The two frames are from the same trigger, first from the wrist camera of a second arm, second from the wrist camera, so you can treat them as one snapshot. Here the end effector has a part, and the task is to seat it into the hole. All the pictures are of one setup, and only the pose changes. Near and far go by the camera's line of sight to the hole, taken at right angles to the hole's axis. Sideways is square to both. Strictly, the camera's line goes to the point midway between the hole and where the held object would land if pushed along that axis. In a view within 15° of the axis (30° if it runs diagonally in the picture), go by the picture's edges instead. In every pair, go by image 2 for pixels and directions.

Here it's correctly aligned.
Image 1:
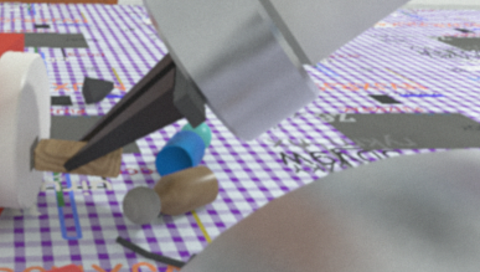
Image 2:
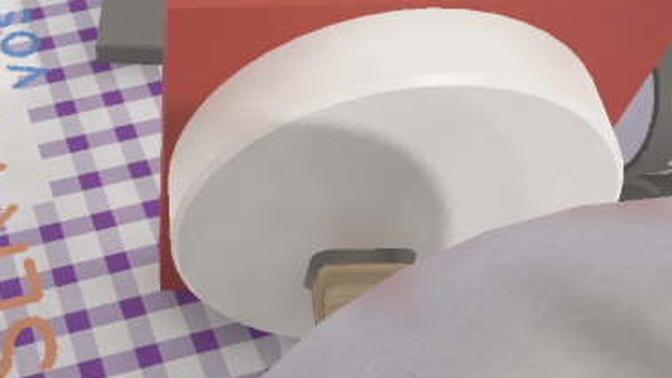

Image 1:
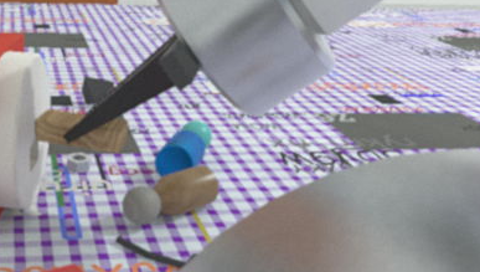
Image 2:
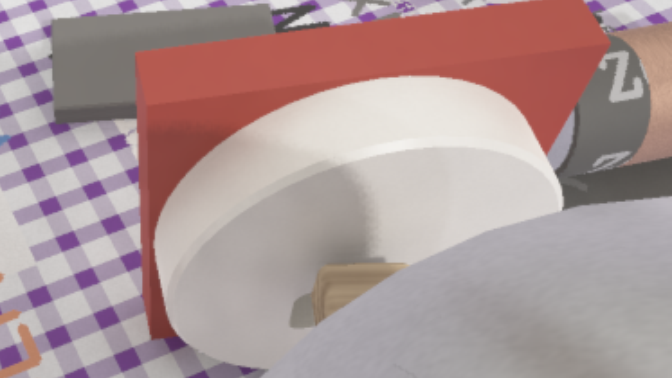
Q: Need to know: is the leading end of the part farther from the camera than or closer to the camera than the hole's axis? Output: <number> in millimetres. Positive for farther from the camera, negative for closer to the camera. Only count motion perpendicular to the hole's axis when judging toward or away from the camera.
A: -14
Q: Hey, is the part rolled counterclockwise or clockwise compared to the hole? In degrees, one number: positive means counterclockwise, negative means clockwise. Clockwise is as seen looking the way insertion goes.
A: -0.8
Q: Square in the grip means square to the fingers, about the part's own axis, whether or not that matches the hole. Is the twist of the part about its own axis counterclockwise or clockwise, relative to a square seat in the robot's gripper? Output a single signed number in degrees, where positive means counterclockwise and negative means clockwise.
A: 0.0
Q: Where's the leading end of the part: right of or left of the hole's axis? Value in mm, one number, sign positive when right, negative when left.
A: 6
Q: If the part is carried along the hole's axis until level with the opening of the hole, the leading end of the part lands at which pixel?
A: (354, 263)
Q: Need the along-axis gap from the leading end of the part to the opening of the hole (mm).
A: 3 mm

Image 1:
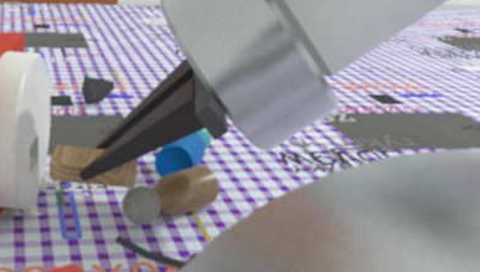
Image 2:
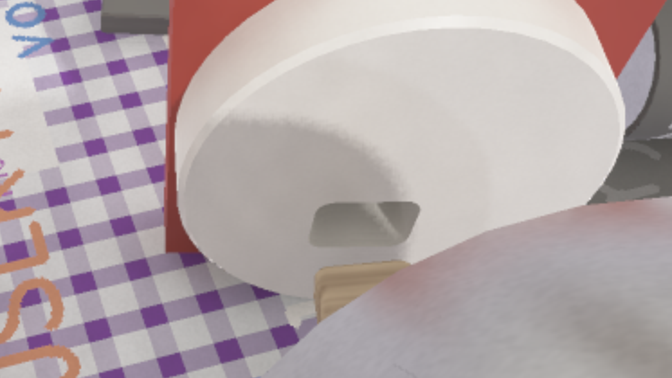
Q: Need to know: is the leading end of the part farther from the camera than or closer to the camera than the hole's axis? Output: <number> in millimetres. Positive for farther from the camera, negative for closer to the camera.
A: 2
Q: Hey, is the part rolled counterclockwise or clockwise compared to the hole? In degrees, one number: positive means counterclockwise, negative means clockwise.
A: 8.1
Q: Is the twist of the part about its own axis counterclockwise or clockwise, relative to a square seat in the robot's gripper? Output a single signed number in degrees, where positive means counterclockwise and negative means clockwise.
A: 8.1
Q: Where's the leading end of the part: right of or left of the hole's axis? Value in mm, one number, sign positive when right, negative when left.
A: -2
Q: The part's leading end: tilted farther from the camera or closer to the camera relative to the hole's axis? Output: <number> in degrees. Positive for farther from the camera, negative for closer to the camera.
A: 0.0
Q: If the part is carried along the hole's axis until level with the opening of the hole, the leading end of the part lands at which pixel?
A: (352, 235)
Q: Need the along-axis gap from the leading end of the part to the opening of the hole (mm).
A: 10 mm
